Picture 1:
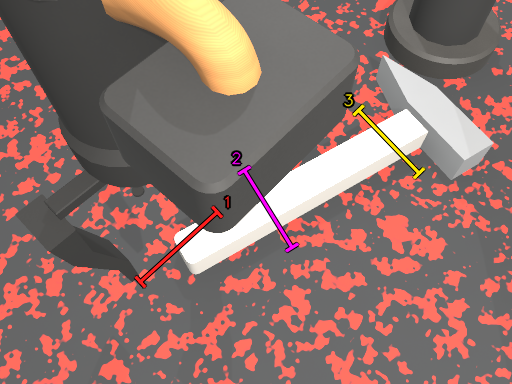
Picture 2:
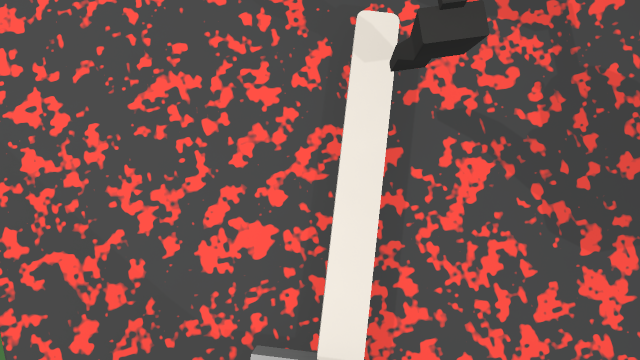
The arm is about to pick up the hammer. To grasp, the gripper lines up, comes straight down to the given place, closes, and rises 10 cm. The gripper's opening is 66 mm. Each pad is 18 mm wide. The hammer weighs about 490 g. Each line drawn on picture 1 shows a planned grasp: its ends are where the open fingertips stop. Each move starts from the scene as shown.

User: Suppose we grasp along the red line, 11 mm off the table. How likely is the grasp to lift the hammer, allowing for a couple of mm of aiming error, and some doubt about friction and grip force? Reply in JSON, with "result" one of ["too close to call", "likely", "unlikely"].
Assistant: {"result": "unlikely"}

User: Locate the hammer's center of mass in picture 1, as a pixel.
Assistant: [419, 128]

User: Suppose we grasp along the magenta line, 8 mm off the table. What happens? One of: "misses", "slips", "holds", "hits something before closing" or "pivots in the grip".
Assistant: pivots in the grip
